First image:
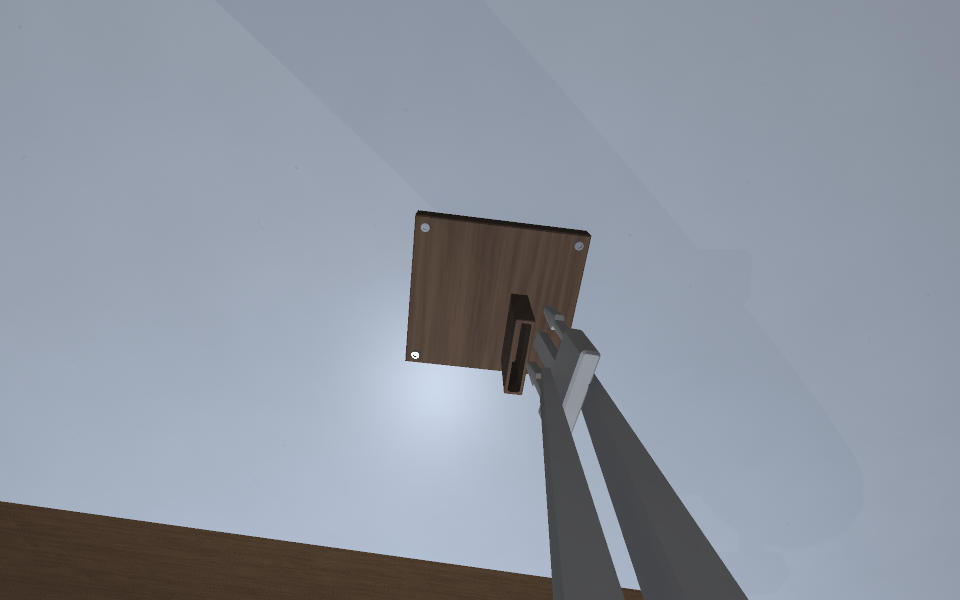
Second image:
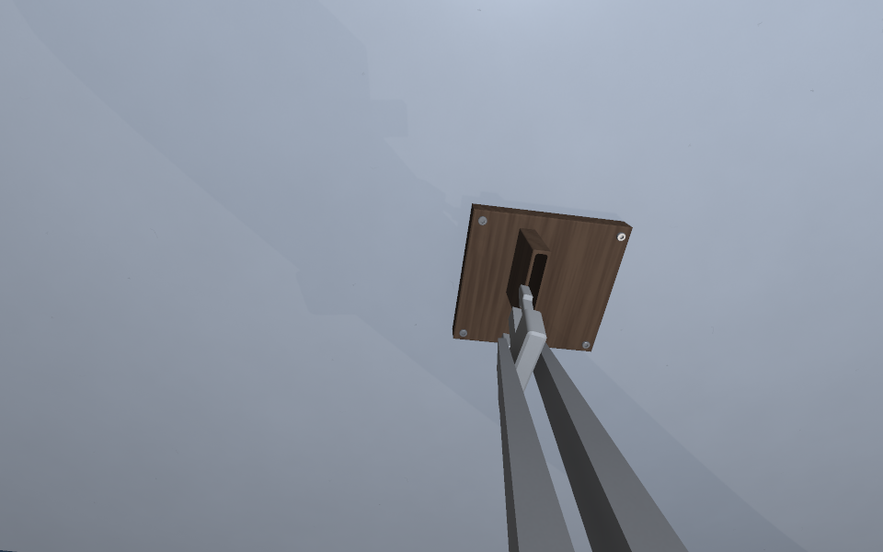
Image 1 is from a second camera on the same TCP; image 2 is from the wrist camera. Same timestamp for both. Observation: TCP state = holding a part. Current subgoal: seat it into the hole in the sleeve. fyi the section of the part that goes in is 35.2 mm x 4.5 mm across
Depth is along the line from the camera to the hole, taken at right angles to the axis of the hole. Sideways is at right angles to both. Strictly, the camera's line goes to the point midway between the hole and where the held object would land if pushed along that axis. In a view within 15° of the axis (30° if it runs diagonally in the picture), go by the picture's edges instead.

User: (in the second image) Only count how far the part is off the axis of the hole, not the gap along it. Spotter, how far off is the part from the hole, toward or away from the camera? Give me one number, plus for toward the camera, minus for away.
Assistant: -7.4 mm
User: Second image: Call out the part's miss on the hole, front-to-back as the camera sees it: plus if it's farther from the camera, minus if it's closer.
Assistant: +7.4 mm
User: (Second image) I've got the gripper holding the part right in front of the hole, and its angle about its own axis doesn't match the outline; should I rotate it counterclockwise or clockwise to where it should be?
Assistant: Rotate it 6° counterclockwise.
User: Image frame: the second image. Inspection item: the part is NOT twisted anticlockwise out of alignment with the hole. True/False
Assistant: True
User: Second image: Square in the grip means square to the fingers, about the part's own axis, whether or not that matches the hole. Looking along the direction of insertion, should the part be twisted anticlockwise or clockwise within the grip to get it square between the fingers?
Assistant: anticlockwise
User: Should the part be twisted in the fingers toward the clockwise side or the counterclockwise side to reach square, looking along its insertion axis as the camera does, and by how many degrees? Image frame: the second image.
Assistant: the counterclockwise side, 15 degrees
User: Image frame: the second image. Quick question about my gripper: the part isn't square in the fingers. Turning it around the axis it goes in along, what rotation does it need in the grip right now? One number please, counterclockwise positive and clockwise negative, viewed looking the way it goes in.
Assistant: 15°
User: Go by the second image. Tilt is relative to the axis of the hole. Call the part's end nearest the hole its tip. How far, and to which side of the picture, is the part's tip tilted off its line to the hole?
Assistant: 6° to the right
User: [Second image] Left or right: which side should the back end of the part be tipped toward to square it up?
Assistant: Right
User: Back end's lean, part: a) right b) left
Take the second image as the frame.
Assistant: b
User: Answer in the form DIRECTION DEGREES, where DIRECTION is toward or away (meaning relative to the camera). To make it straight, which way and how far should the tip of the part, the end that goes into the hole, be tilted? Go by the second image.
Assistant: toward 4
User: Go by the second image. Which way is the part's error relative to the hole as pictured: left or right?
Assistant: Left
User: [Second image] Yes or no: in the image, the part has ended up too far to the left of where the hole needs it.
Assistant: Yes
